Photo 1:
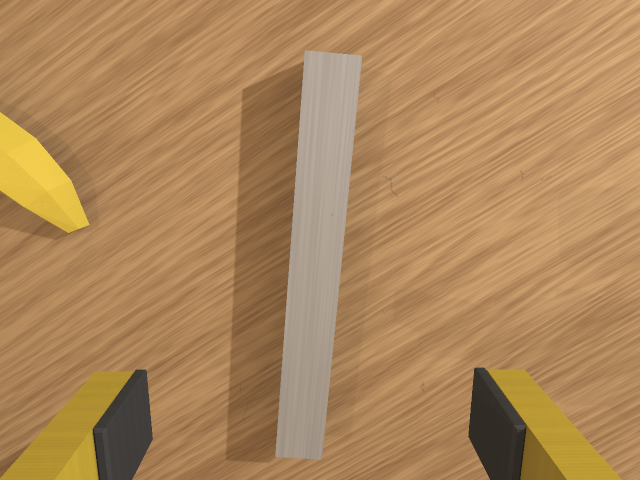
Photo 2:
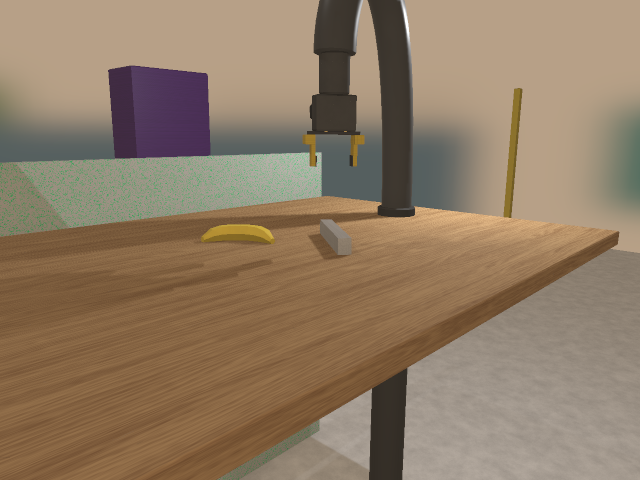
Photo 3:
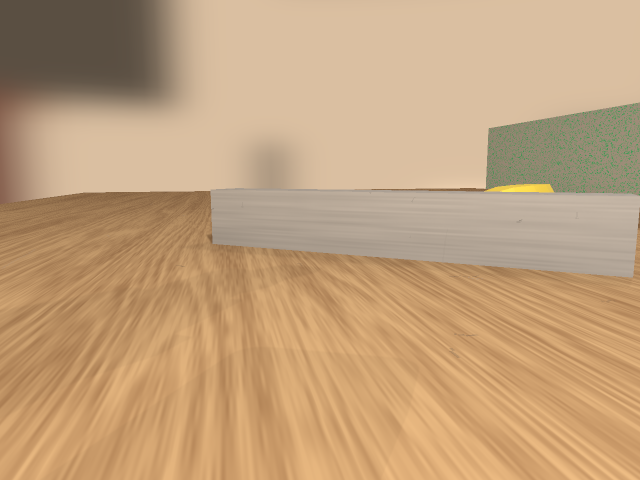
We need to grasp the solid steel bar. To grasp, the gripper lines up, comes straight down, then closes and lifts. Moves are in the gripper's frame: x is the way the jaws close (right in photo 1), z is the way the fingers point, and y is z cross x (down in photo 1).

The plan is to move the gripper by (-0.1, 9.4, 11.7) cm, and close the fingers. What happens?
It swings in the fingers, since they grip too far from its center of mass.
